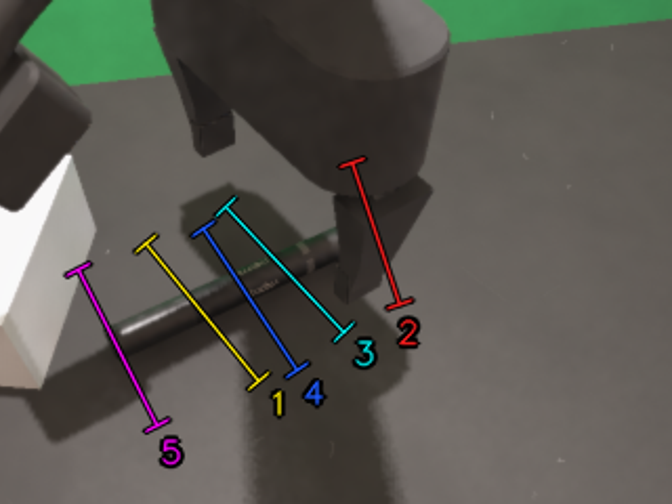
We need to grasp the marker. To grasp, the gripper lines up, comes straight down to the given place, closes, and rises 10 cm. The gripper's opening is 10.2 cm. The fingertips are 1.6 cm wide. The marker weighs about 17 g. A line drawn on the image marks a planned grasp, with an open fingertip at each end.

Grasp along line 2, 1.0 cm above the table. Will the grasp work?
No
